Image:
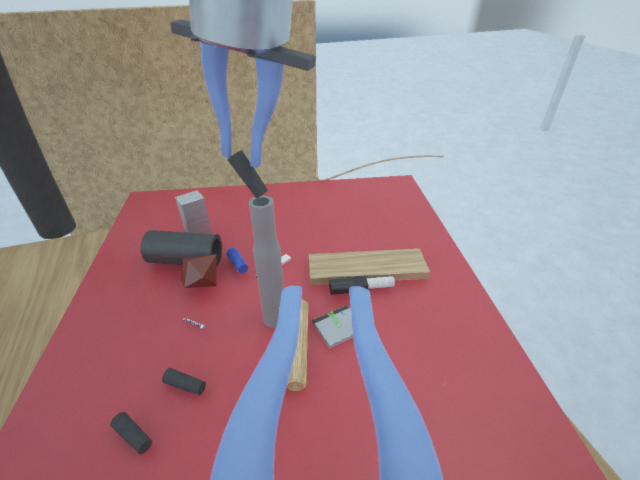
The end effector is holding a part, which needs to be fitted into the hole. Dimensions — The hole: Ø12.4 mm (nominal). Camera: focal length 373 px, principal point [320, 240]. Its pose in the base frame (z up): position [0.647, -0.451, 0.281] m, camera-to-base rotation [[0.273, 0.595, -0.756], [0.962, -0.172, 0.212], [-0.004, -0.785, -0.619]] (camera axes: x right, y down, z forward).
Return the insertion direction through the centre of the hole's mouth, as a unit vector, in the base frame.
[0.00, 0.00, -1.00]
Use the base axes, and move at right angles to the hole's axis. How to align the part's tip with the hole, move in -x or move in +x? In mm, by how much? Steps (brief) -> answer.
Move right ≈ -1.2 mm, along [0.09, 1.00, 0.00]
Move away from the camera ≈ 0.0 mm, along [-1.00, 0.09, 0.00]
x: -1.2 × 0.09 + 0.0 × -1.0 = -0.1 mm
Final answer: 0.1 mm -x
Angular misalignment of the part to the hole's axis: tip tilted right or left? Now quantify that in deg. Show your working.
Tip at [261, 193]
30 mm back along its center line: [237, 158]
If it were straight, that would be at [257, 155]
The difference has a component of 20.6 px left
At about 1.47 px/mm, that's 20.6 / 1.47 = 14.0 mm
Its back end leans asin(14.0 / 30) = 28° that way, so its tip points right
Final answer: 28 degrees right
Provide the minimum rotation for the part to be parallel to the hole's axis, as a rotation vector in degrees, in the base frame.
[-27, 18, 0]
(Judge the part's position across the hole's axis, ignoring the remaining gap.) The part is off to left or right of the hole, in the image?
Right
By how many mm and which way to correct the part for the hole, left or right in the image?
1.2 mm left
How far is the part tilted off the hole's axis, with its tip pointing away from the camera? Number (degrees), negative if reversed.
-17
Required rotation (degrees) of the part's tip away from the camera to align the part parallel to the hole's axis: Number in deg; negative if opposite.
17
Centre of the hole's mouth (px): [261, 201]
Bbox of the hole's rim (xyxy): [252, 197, 269, 206]
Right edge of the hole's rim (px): [269, 200]
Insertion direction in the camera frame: [0.00, 0.79, 0.62]
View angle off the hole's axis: 58 degrees
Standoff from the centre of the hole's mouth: 6.7 mm
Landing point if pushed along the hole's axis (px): [262, 201]
